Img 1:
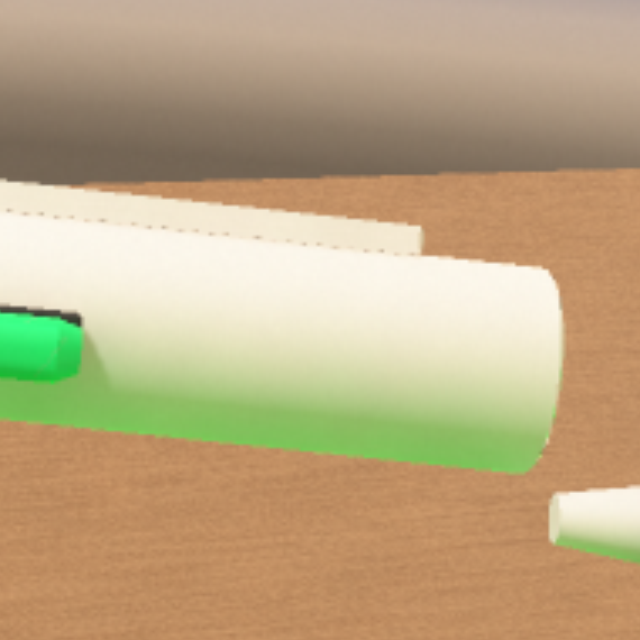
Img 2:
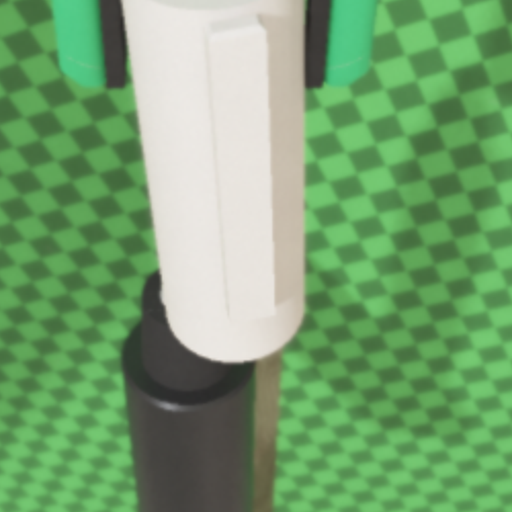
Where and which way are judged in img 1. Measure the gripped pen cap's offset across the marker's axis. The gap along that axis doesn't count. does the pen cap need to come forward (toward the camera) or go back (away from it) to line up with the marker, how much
forward, 4.4 mm
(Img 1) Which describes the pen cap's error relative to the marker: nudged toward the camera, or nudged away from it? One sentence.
It's nudged away from the camera.
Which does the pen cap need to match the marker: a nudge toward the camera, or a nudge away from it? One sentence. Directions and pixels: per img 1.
It needs a nudge toward the camera.
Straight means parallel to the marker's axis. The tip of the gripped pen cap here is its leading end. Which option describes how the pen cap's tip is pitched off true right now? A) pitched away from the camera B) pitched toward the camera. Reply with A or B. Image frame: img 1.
A
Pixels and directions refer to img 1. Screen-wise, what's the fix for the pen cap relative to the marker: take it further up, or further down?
Take it further down on the screen.
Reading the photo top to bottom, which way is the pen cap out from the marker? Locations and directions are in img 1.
Toward the top
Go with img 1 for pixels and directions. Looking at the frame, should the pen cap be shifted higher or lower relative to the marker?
Lower
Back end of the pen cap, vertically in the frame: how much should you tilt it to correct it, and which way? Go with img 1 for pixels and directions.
2°, down
